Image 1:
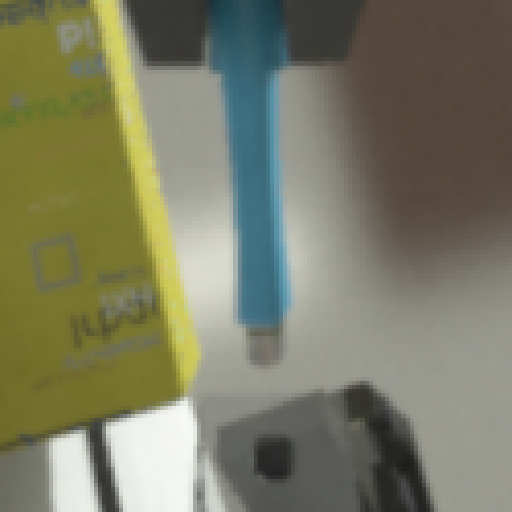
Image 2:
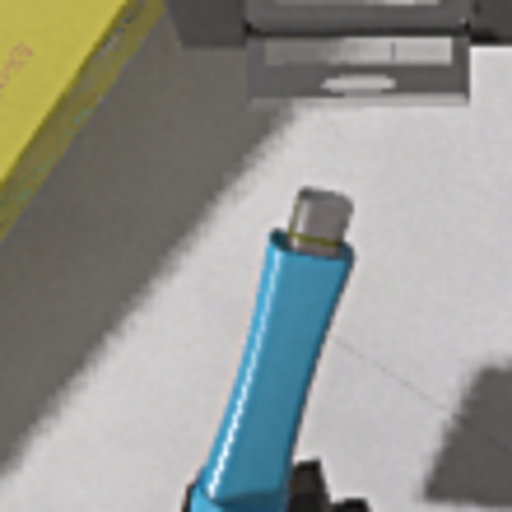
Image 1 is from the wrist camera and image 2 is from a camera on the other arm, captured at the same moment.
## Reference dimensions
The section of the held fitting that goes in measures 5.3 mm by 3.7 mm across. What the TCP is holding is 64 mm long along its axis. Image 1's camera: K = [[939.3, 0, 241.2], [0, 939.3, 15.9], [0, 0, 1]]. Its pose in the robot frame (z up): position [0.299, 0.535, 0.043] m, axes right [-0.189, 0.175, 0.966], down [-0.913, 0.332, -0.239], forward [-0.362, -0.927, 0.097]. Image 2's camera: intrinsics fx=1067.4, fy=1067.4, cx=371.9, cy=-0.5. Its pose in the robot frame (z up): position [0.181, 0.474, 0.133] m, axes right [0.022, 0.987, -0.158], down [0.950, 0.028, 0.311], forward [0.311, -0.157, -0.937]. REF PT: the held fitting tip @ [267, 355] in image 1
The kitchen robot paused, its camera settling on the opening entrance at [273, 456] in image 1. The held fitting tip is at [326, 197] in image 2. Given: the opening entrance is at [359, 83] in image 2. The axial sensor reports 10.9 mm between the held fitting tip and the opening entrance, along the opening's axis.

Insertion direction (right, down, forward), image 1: [0.04, 0.94, 0.35]

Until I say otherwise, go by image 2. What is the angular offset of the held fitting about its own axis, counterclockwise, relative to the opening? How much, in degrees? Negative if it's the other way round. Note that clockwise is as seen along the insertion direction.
-13

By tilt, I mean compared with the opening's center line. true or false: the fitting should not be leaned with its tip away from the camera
false
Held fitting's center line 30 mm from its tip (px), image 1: [250, 76]

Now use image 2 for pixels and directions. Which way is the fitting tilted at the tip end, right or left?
Right

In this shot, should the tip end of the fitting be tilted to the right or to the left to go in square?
It should be tilted to the left.
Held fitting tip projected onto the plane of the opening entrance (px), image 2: [324, 83]
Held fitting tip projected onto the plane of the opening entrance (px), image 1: [270, 434]
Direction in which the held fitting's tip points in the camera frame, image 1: [0.06, 0.99, 0.08]
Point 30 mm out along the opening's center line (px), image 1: [265, 216]

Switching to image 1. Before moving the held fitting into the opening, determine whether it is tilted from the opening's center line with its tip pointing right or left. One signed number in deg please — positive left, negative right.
-2
